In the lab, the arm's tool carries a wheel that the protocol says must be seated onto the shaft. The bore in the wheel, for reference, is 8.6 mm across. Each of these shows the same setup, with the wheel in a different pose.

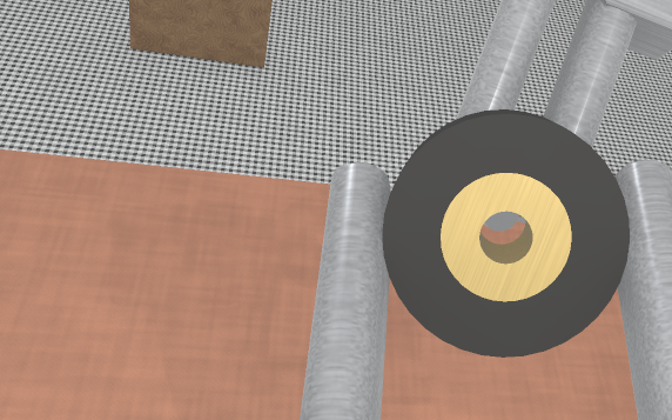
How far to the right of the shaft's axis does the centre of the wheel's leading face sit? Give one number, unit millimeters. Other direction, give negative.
0
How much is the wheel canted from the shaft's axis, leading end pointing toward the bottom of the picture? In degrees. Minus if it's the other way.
0.0
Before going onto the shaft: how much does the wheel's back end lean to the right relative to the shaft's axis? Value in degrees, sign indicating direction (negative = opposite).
0.0
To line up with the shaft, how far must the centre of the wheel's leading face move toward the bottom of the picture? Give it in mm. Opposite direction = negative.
0

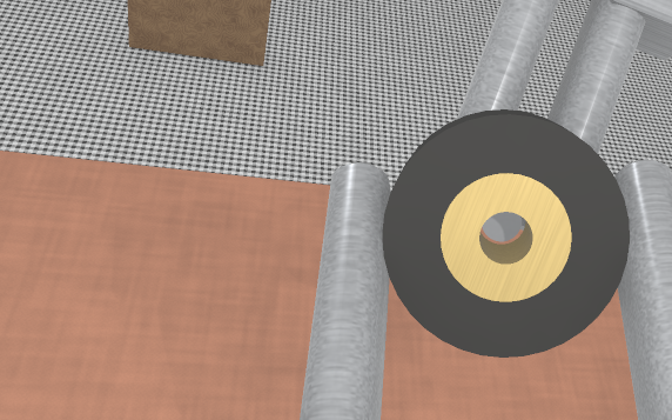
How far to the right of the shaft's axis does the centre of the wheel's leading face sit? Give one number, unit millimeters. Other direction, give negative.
0
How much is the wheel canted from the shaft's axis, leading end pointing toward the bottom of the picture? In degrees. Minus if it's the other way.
-0.1
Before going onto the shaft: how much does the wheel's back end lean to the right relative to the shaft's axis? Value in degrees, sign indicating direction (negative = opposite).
0.0
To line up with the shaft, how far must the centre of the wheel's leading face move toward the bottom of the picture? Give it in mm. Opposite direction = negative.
0

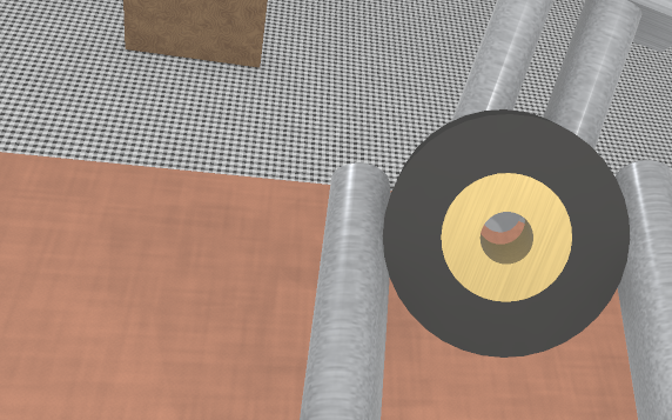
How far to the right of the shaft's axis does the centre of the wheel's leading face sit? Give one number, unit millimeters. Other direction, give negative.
0
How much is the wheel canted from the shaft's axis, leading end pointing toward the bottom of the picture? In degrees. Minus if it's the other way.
-0.1
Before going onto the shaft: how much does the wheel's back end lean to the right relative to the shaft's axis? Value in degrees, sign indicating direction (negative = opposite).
+0.8
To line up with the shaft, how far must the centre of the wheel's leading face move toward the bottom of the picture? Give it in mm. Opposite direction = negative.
-1

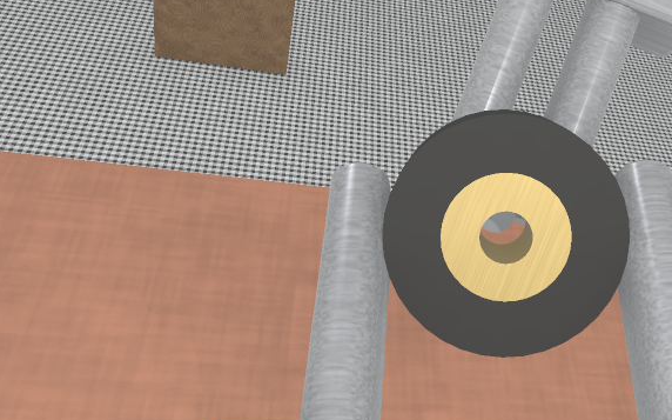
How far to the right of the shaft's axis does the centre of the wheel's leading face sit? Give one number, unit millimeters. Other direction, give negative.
+1
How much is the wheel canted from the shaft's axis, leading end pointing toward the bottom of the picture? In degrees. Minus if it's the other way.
-0.6
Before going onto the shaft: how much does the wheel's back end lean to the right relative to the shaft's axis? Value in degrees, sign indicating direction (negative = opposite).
+1.7
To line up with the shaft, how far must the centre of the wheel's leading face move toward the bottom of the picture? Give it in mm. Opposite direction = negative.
-1

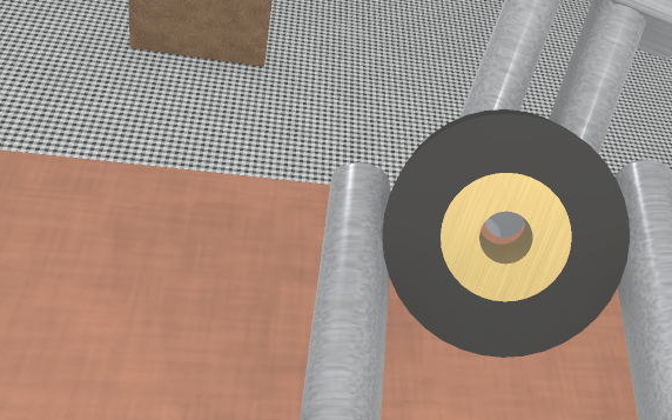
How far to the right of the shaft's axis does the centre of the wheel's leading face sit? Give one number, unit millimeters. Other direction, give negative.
-1
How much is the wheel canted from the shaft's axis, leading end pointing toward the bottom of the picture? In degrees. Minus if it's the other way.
+0.1
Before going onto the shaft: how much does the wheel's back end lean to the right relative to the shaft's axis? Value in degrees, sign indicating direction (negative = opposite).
0.0
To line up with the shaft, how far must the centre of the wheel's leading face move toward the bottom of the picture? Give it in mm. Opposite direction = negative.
0

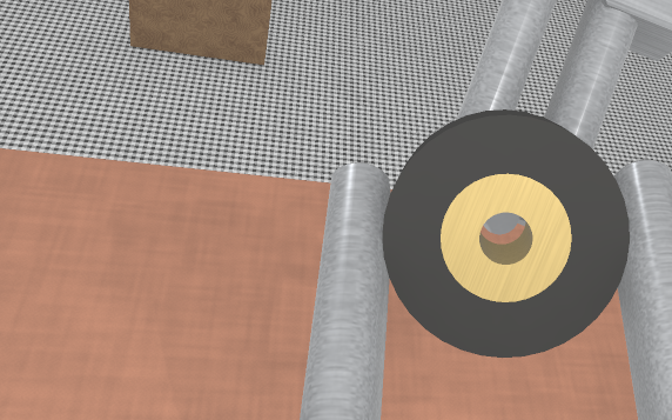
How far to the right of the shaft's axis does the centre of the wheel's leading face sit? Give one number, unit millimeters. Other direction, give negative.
0
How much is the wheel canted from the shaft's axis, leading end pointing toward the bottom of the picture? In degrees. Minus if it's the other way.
-0.3
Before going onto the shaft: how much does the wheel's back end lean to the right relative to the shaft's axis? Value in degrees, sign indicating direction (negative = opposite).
0.0
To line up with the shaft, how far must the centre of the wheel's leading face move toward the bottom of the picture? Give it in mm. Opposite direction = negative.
0

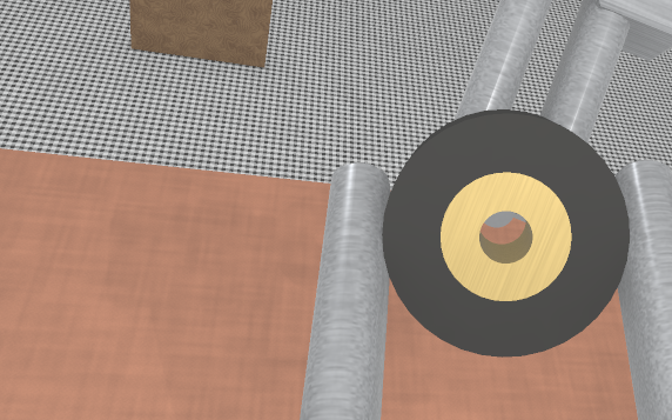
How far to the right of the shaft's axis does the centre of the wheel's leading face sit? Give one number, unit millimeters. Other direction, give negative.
0
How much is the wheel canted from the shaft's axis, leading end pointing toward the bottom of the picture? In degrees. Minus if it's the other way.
+0.2
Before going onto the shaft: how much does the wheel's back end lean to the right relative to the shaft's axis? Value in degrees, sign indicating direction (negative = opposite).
-0.1
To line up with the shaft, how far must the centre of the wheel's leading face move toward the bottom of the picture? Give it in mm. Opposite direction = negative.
0
